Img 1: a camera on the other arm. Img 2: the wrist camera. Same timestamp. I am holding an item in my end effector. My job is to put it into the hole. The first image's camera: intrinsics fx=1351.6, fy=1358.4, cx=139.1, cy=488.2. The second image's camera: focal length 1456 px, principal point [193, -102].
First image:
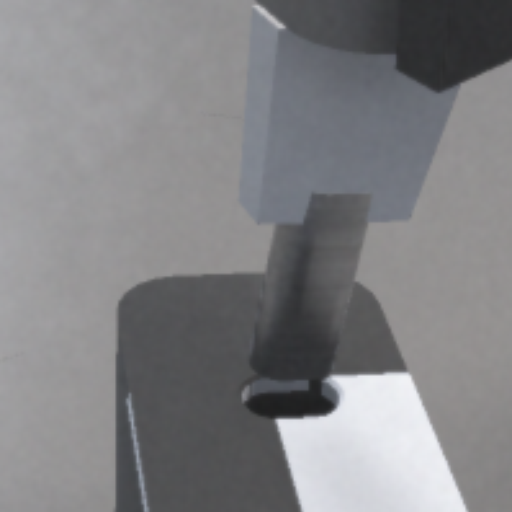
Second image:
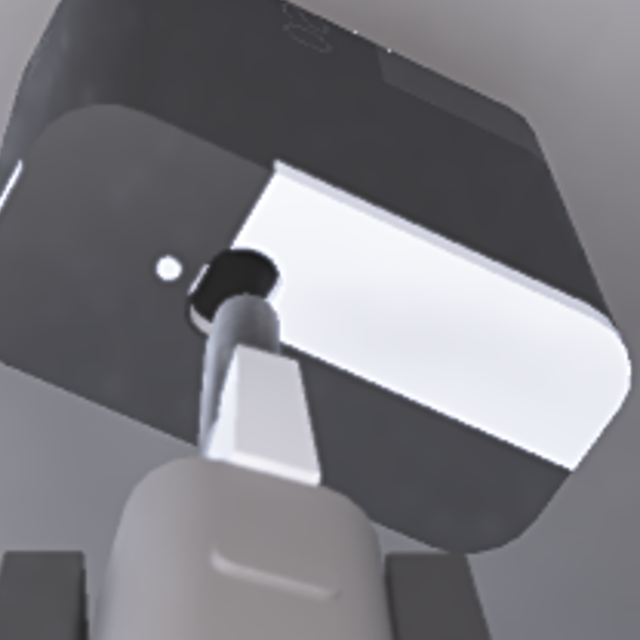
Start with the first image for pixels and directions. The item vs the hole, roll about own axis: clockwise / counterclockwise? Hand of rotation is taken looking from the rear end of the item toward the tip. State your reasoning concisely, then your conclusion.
Across its tip, its midline runs from [251, 368] to [327, 363]
Matched to the hole, that would run from [249, 363] to [329, 368]
So it's rolled about 12° counterclockwise
So: counterclockwise
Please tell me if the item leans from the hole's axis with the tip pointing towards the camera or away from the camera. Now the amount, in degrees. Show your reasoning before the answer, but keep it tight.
If it were straight, the item would be seen about 54° from end-on
It's seen about 61° from end-on
Its rear end leans 61 - 54 = 7° away from the camera, so its tip points towards the camera
So: 7 degrees towards
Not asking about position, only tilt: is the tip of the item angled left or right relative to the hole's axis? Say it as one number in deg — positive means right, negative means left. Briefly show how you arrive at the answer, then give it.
Tip at [289, 365]
30 mm back along its center line: [356, 67]
If it were straight, that would be at [322, 78]
The difference has a component of 33.1 px right
At about 11.74 px/mm, that's 33.1 / 11.74 = 2.8 mm
Its rear end leans asin(2.8 / 30) = 5° that way, so its tip points left
So: -5
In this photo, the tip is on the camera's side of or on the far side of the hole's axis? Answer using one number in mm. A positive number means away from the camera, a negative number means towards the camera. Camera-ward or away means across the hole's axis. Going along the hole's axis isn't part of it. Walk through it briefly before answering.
The first image: tip at [289, 365], hole at [291, 394]
The second image: tip at [242, 337], hole at [235, 296]
Let g be the gap along the axis, d the offset away from the first image's camera, and s the offset to the right in the first image
s ≈ -0.5 mm
In the first image it looks 2.8 mm out along the axis: 0.8 g + 0.6 d = 2.8
In the second image it looks 3.6 mm out along the axis: 0.57 g - 0.56 d - 0.61 s = 3.6
Solving: g = 4.5 mm, d = -1.3 mm
So: -1.3
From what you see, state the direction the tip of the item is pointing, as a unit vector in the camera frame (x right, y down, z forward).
[-0.13, 0.81, 0.58]
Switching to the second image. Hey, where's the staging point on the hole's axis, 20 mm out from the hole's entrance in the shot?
[237, 446]
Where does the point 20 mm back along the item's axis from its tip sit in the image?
[239, 466]
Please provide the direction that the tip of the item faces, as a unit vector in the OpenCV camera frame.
[0.04, -0.19, 0.98]
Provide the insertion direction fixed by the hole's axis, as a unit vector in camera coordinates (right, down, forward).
[0.02, -0.33, 0.94]
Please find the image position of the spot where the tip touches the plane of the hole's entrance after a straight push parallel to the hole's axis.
[241, 307]
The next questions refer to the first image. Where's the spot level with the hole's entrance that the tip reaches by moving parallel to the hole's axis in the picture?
[285, 401]
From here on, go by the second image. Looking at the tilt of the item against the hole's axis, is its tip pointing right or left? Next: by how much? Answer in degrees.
1 degree right
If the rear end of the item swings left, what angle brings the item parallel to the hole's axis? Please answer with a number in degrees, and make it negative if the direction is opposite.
-1
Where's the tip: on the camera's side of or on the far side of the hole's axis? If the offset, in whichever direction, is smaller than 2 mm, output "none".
none
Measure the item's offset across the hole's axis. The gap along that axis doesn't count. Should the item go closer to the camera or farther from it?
Closer
